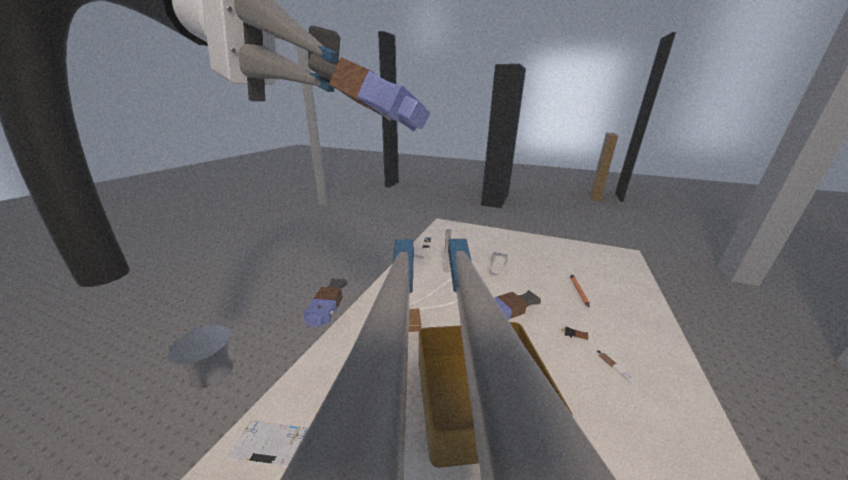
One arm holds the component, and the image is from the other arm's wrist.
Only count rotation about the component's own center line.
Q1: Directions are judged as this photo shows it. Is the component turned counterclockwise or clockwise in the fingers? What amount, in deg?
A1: 24 degrees clockwise
